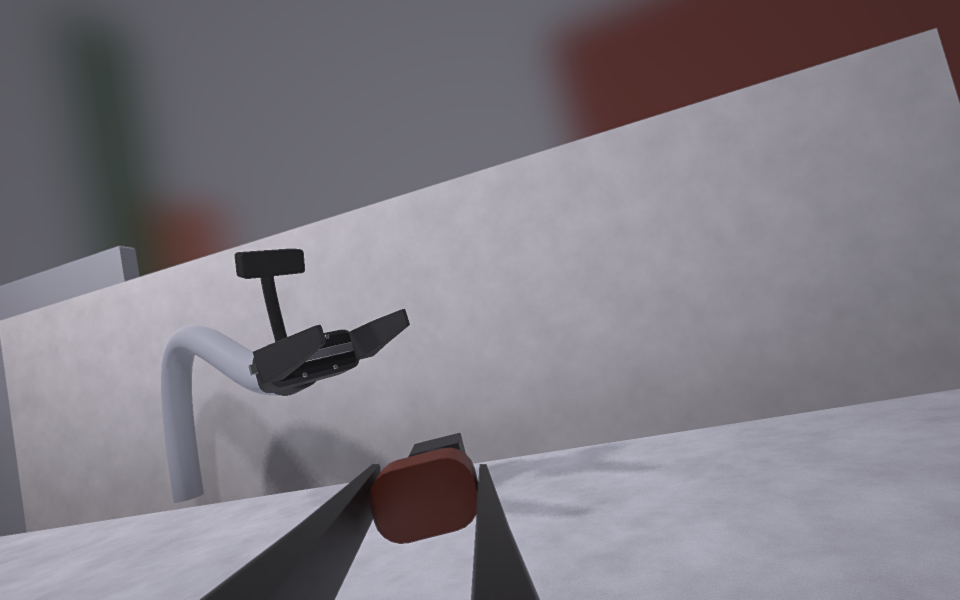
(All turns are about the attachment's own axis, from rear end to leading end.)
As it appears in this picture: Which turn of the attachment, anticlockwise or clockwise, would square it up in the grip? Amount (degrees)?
clockwise, 14°
